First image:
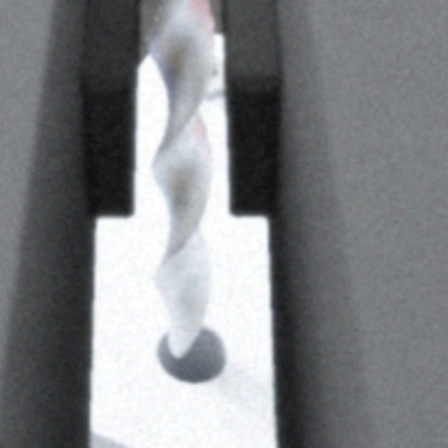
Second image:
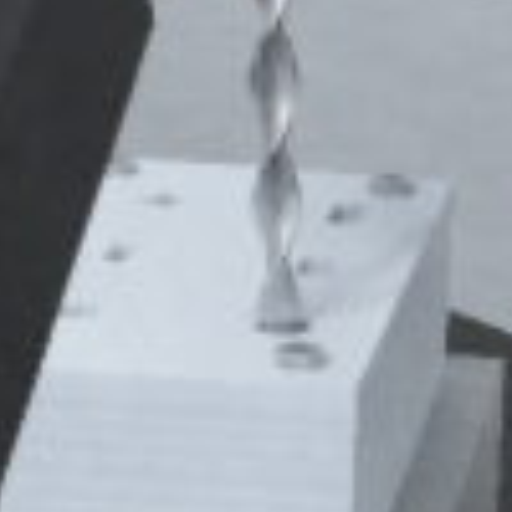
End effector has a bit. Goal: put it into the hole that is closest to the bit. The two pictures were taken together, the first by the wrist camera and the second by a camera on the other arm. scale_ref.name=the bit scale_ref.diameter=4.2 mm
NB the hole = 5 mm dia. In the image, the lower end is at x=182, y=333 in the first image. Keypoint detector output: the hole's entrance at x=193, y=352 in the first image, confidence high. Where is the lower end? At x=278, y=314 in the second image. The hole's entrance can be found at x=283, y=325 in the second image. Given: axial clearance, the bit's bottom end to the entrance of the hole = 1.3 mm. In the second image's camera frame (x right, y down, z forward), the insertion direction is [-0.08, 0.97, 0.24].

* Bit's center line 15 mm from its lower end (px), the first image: x=181, y=182
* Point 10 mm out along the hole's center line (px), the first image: x=196, y=262
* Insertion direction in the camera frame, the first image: [-0.02, 0.78, 0.63]
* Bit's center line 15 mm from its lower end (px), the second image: x=275, y=146
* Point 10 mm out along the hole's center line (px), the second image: x=287, y=213
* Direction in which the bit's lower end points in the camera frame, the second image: [-0.04, 0.96, 0.28]
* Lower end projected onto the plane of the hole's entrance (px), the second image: x=278, y=328
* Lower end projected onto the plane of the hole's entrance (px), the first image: x=182, y=344

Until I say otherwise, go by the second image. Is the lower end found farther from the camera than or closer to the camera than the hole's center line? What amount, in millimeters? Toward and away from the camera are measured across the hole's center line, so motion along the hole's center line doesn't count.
1 mm closer

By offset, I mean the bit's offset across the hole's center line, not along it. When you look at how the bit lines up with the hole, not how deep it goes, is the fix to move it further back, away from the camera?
Yes

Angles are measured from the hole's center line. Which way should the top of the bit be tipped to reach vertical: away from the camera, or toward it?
away

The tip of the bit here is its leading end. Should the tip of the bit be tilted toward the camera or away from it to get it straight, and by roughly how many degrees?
Toward the camera, 2°

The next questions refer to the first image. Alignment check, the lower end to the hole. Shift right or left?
Right
